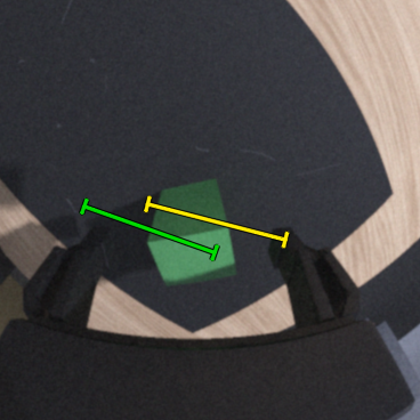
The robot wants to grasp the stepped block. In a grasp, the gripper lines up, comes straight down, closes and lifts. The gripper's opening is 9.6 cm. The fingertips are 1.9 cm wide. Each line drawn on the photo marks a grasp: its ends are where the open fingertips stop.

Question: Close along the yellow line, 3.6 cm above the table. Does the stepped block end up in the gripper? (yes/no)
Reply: yes
